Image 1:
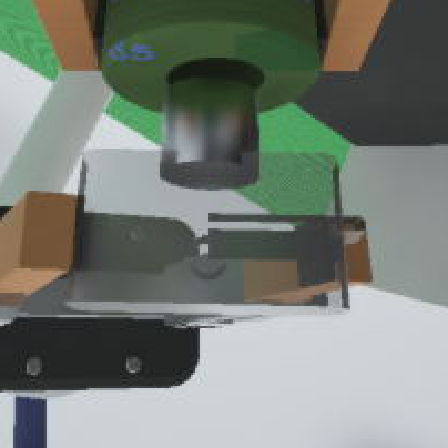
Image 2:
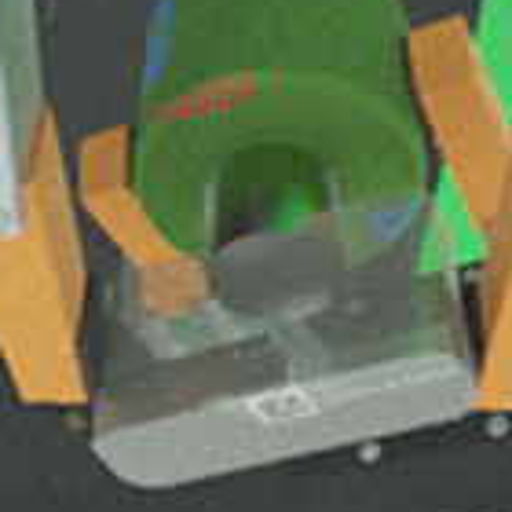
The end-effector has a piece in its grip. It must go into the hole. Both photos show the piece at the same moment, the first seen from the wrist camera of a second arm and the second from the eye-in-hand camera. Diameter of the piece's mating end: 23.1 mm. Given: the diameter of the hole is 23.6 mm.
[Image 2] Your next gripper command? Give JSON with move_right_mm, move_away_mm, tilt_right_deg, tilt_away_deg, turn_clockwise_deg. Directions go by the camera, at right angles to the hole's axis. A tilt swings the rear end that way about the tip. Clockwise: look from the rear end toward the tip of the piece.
{"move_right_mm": 0.7, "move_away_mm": 4.5, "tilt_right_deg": -1, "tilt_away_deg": 0, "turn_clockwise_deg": 0}
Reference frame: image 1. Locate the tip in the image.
(211, 94)
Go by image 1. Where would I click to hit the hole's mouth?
(215, 79)
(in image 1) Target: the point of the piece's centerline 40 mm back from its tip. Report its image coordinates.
(207, 265)
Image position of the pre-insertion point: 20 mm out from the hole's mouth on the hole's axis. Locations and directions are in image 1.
(216, 160)
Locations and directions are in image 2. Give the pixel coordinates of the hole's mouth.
(276, 198)
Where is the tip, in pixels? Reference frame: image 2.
(272, 189)
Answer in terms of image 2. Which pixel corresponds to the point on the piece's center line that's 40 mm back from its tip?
(279, 376)
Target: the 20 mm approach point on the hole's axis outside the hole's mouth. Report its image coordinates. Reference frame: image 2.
(276, 284)
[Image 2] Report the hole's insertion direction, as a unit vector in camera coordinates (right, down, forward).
[-0.01, -0.81, 0.59]
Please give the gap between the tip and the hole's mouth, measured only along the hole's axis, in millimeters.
2.1 mm
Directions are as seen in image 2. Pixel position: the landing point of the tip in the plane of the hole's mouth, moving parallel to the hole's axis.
(272, 181)
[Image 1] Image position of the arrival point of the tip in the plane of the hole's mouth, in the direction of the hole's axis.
(211, 86)
